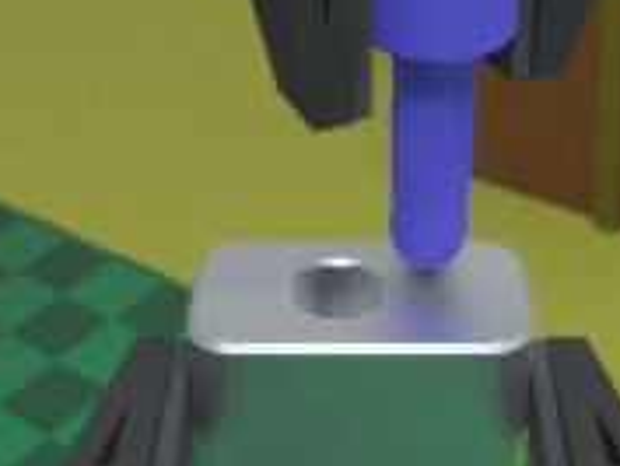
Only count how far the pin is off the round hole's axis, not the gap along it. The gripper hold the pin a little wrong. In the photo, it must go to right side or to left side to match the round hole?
Left side

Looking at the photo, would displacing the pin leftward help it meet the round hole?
Yes

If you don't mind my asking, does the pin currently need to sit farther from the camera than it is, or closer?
closer

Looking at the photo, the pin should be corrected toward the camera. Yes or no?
Yes
